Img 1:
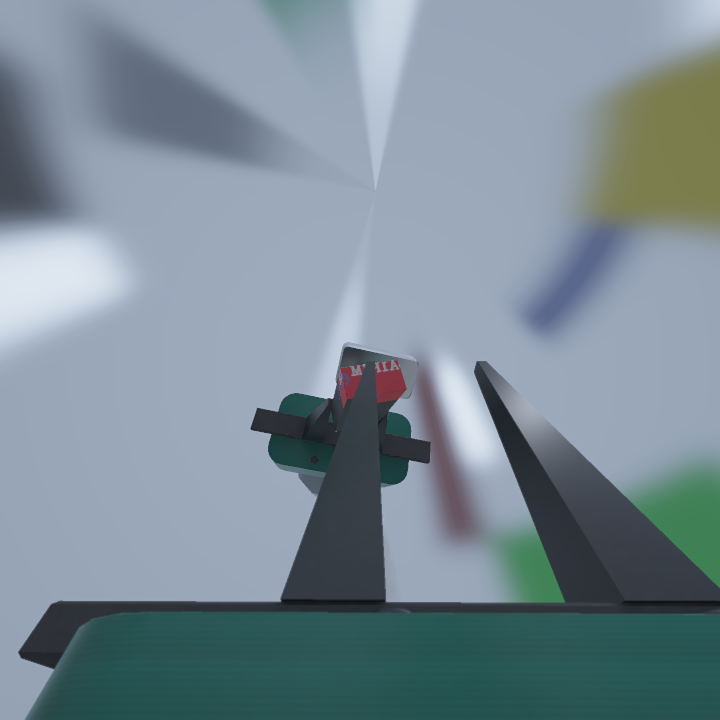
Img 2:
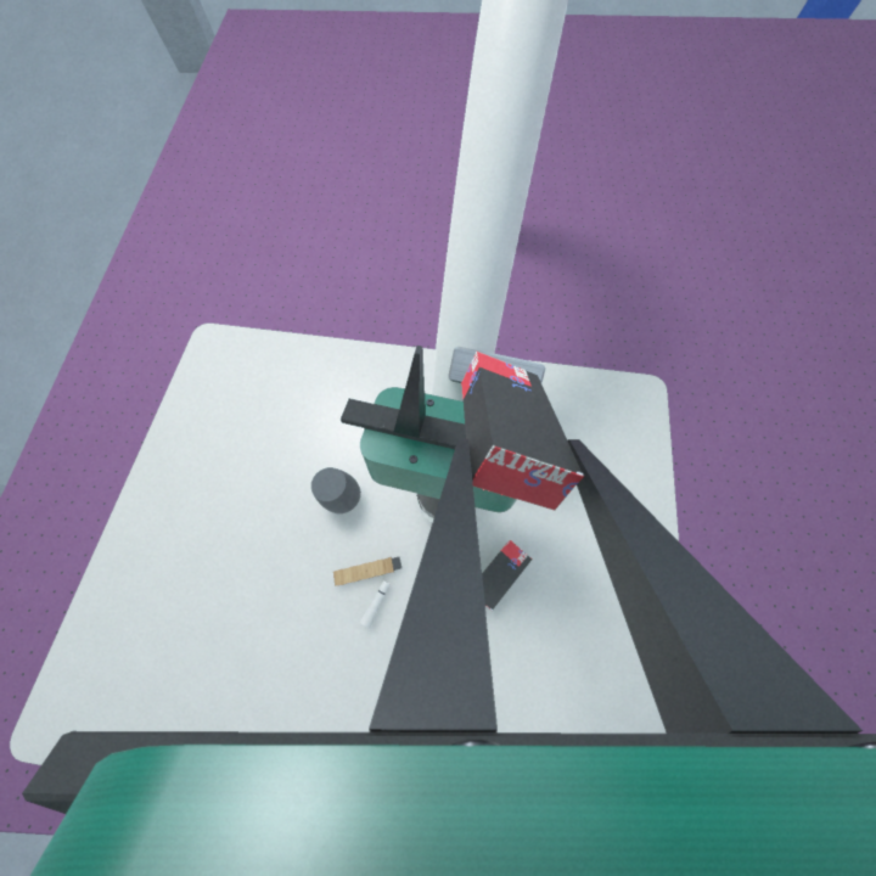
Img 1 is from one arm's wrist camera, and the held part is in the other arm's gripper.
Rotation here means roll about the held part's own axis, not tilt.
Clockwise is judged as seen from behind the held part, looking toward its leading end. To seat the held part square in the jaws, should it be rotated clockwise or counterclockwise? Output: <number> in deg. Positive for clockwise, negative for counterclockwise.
-22
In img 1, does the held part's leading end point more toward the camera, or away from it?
toward
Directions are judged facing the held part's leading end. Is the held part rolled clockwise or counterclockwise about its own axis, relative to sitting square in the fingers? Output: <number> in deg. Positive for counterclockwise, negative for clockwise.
22
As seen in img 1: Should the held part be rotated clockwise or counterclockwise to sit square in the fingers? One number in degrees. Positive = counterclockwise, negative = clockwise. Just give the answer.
-22
